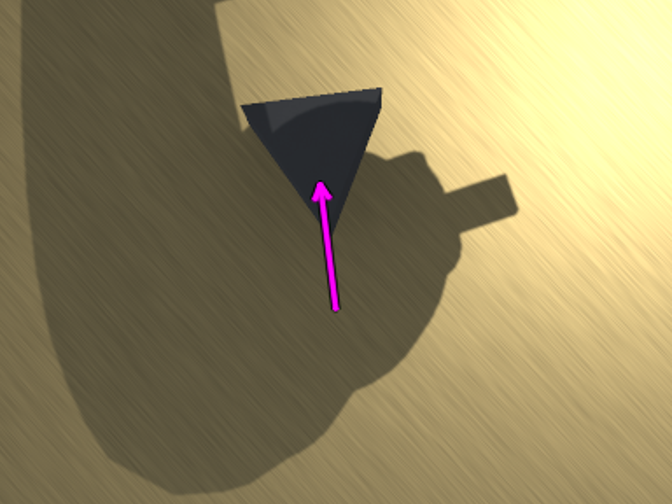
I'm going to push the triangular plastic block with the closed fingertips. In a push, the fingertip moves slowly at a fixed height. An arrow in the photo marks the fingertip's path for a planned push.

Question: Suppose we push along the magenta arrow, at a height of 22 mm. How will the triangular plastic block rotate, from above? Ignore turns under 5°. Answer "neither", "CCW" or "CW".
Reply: neither
